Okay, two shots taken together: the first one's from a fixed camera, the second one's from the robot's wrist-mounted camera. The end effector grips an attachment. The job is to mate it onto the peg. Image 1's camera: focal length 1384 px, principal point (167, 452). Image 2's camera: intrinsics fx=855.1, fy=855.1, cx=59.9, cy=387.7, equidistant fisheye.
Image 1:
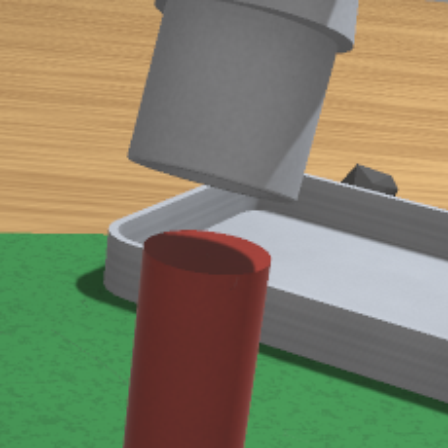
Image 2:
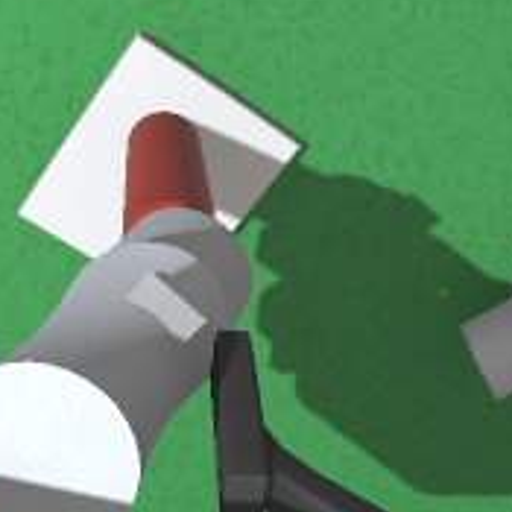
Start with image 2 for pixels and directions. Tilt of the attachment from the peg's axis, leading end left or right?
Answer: Right

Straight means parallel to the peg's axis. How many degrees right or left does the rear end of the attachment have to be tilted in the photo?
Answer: 21° right.

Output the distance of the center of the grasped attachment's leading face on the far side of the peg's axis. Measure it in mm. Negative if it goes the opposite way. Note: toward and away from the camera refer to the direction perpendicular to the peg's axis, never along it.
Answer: -0.1
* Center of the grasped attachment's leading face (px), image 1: (211, 181)
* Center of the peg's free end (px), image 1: (207, 251)
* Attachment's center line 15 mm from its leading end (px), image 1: (239, 74)
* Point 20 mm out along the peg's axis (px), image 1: (224, 113)
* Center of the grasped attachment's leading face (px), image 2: (186, 272)
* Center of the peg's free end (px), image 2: (171, 247)
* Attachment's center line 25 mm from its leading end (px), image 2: (132, 339)
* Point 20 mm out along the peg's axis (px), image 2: (174, 297)
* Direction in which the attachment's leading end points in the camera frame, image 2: [0.44, -0.52, 0.73]
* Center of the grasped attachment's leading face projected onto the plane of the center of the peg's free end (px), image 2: (183, 246)
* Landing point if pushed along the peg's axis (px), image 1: (202, 256)

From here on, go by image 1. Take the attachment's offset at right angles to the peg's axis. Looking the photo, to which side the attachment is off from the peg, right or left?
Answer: Left

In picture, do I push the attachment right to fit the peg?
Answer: Yes
